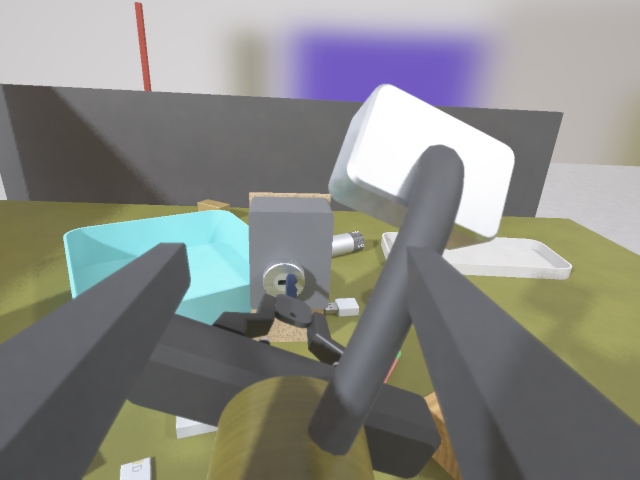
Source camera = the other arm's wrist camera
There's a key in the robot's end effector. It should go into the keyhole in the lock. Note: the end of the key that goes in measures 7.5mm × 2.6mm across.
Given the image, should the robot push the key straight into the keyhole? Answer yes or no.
No. Twist the key 22° counterclockwise, as seen from its back end. Shift the key 5.3 mm left and 5.3 mm away from the camera. Then push it straight in.

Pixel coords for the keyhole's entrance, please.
(284, 282)

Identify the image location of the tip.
(292, 275)

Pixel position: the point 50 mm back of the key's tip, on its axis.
(292, 320)

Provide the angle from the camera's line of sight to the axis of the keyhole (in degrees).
29°

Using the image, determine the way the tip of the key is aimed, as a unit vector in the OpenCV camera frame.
[-0.07, -0.38, 0.92]

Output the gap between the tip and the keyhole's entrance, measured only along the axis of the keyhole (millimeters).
1.5 mm

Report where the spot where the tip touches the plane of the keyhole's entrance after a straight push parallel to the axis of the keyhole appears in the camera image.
(292, 274)
